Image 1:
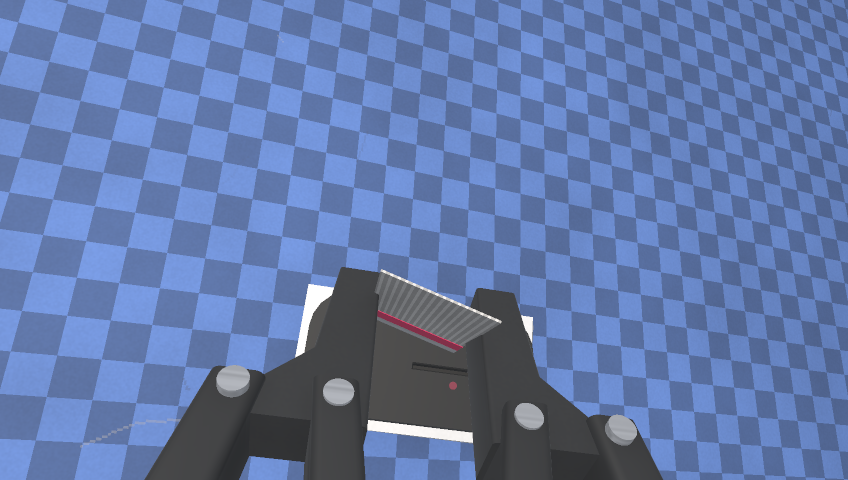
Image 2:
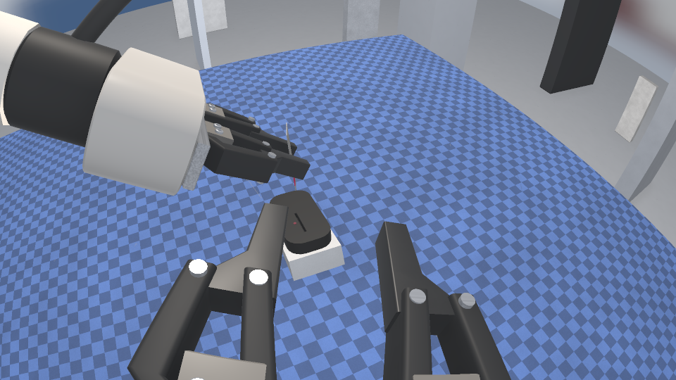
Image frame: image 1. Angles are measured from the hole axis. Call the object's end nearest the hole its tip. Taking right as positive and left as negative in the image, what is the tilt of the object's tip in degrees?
2°

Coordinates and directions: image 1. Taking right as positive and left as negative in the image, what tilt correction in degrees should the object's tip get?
-2°

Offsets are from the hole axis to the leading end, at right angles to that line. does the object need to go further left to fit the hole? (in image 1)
no

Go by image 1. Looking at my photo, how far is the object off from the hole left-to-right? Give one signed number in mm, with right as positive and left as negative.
-14 mm

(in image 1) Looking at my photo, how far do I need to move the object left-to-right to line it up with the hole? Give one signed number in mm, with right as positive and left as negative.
+14 mm

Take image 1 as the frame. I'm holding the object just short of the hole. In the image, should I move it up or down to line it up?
down

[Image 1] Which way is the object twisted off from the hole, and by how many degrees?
Clockwise, 16°

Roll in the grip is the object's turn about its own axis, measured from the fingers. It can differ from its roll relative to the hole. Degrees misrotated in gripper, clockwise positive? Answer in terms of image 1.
+16°

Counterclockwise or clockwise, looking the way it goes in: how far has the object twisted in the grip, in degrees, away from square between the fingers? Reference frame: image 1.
clockwise, 16 degrees
